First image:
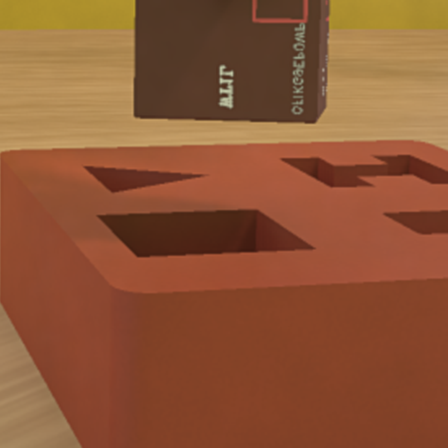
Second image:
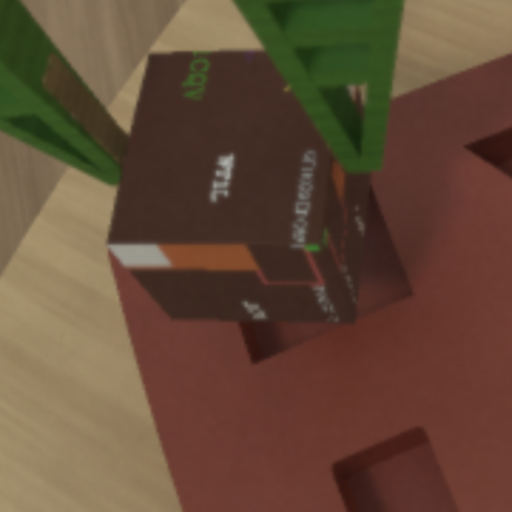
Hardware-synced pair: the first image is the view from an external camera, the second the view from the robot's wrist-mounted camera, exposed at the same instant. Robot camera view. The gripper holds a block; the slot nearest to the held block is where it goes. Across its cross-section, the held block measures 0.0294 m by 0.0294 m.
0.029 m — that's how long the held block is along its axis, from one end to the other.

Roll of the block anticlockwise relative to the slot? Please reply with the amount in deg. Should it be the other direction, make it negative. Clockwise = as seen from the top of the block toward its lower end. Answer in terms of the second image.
-25
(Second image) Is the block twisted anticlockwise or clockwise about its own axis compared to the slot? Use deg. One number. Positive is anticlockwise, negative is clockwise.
-25
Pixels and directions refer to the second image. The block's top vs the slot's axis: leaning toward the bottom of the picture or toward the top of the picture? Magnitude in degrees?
up, 1 degree
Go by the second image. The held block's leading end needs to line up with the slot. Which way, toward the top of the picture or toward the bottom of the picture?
up
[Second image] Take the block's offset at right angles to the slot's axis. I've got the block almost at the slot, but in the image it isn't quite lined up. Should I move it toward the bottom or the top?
top
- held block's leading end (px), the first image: (234, 113)
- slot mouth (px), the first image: (201, 231)
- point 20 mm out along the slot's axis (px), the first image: (205, 116)
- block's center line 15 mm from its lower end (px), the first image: (236, 24)
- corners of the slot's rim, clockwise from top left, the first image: (95, 215), (256, 209), (317, 249), (137, 257)
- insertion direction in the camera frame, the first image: [-0.02, 0.97, 0.23]
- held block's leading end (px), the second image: (273, 233)
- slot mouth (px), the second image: (305, 254)
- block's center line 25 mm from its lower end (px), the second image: (235, 156)
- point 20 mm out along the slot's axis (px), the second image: (273, 206)
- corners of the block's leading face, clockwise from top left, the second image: (201, 151), (374, 151), (356, 324), (172, 320)
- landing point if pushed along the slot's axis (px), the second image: (306, 280)
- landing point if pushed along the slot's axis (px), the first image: (230, 232)
